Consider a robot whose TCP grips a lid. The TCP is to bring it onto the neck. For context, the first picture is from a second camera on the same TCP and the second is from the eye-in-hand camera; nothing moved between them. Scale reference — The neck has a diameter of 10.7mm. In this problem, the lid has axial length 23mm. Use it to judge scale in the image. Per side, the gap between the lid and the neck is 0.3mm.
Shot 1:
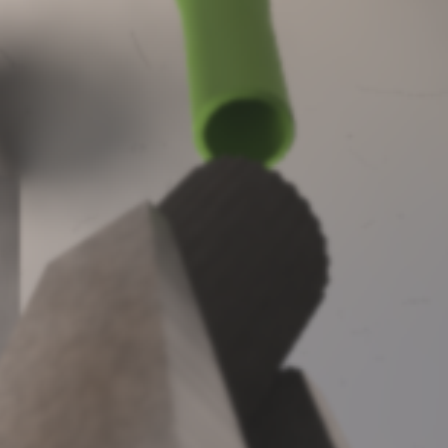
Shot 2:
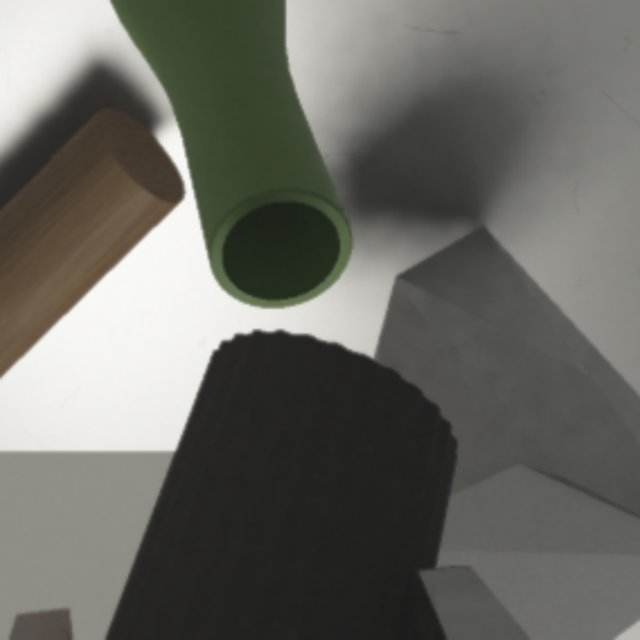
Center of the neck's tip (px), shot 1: (244, 133)
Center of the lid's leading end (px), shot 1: (248, 242)
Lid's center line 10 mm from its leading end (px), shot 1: (200, 302)
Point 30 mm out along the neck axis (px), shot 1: (286, 405)
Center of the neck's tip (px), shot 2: (281, 251)
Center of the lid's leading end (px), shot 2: (328, 409)
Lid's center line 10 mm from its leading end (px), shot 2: (282, 572)
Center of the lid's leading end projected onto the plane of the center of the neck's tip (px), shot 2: (285, 268)
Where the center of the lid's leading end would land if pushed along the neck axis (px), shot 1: (234, 143)

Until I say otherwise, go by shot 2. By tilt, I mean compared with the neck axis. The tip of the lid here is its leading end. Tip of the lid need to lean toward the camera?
No

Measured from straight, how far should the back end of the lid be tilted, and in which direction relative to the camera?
11°, toward the camera

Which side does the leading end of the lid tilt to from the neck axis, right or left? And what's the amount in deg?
Right, 32°

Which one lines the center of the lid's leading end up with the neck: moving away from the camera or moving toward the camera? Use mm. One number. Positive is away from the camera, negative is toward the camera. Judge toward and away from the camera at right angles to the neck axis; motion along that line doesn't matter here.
-1.6
